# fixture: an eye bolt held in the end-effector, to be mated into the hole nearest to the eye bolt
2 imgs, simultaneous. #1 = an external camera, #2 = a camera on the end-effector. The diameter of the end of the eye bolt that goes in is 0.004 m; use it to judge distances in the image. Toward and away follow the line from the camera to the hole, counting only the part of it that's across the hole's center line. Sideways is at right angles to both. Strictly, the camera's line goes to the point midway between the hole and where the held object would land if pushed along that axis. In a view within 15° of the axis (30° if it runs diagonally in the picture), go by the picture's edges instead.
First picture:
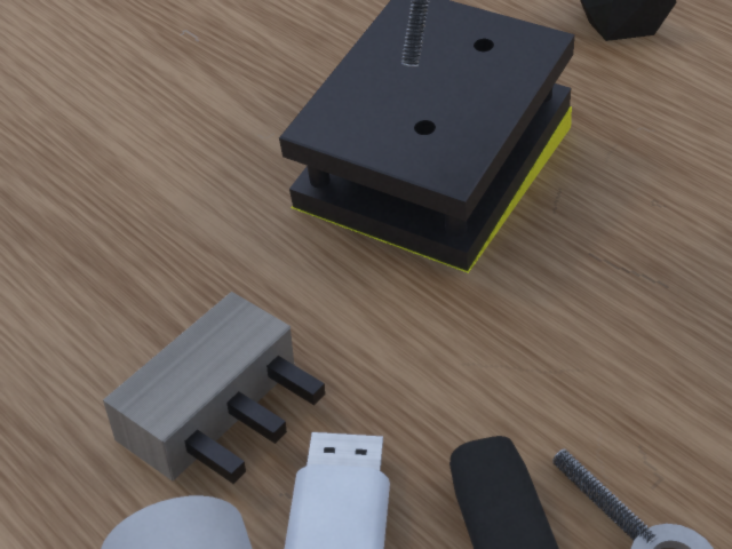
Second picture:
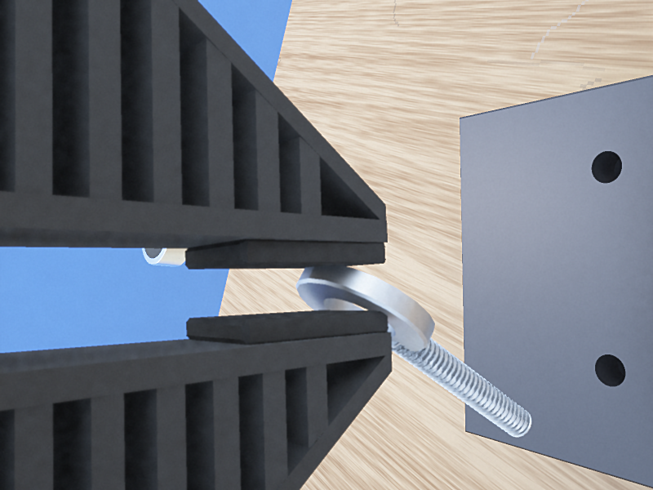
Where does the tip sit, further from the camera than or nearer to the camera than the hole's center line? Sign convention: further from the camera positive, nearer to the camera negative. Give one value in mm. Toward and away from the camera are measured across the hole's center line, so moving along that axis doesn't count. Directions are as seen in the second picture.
2
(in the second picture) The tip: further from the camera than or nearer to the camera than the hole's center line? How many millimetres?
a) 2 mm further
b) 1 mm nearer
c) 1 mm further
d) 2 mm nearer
a
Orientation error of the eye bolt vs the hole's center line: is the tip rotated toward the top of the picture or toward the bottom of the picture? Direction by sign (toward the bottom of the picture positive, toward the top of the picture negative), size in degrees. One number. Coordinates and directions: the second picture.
33
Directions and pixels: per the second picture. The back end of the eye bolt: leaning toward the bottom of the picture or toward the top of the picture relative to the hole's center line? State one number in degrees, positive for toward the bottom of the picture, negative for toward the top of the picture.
-33
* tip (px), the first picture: (409, 65)
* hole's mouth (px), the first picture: (424, 127)
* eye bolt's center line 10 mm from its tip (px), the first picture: (417, 17)
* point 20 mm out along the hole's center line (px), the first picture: (420, 60)
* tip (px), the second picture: (519, 423)
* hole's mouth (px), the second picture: (609, 370)
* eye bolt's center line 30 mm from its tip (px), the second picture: (365, 310)
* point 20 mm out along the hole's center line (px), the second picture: (529, 391)
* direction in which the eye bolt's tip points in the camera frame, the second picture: [0.71, 0.55, 0.44]
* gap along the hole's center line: 22 mm
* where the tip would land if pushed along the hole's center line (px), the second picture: (608, 396)
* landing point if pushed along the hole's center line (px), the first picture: (415, 138)
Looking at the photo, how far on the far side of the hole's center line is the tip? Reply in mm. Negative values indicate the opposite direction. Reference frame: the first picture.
-3
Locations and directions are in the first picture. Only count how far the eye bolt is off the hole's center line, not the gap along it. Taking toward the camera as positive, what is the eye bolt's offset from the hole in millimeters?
3 mm
